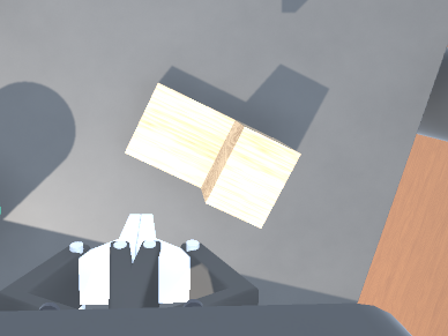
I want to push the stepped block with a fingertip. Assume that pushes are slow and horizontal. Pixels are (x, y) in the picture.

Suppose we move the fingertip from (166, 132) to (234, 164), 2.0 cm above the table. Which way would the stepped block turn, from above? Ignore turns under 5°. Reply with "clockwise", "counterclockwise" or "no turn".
no turn
